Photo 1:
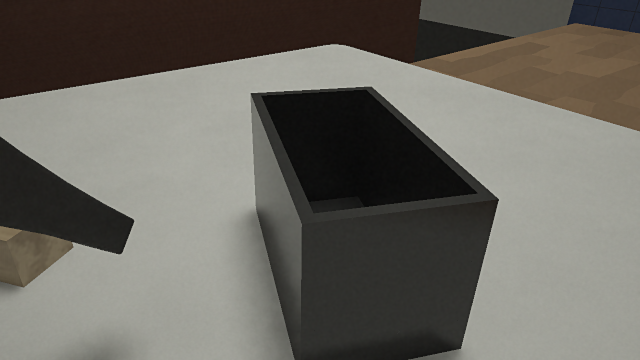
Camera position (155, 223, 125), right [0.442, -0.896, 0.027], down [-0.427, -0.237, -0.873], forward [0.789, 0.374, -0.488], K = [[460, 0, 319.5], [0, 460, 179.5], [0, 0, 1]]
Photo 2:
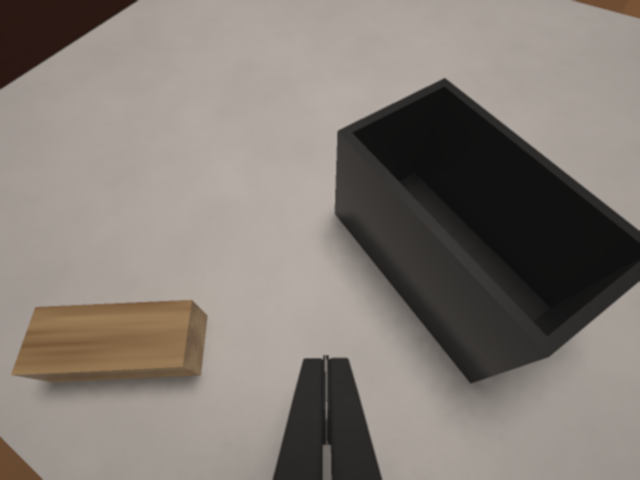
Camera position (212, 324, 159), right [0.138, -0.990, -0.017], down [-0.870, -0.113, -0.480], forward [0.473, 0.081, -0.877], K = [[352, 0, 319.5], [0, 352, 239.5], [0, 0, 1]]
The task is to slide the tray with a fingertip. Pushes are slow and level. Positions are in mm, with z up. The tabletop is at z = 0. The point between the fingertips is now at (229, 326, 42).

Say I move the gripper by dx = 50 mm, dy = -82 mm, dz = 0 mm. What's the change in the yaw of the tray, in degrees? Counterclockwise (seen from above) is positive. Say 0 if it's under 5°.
41

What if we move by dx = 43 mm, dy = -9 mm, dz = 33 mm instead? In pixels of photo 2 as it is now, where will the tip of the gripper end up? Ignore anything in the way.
(374, 202)

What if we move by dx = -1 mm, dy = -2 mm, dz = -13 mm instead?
(330, 380)

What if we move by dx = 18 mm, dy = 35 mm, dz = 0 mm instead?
(232, 300)

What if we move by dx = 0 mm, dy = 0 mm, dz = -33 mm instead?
(326, 382)

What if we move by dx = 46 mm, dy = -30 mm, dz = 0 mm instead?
(421, 253)

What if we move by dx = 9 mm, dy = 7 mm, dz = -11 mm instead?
(309, 345)
